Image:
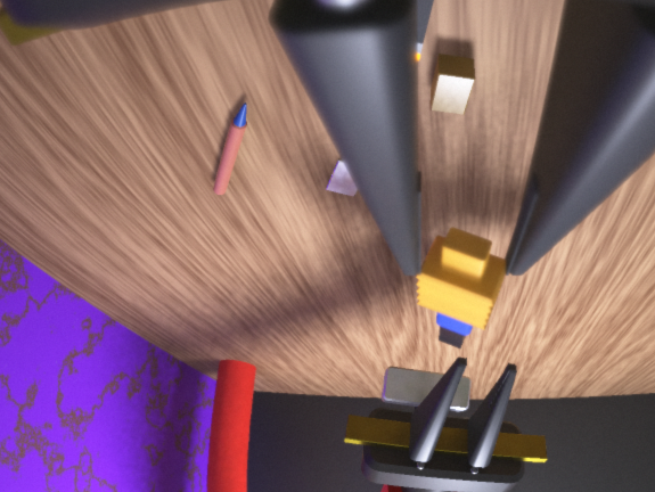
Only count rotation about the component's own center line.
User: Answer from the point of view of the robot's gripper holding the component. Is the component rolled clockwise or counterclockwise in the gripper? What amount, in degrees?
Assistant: 23.1 degrees clockwise
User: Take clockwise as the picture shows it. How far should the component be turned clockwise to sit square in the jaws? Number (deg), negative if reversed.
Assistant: -23.1
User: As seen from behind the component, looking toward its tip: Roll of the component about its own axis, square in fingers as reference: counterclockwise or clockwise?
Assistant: clockwise
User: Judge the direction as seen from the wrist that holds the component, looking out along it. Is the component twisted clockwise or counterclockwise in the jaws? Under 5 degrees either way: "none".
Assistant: clockwise
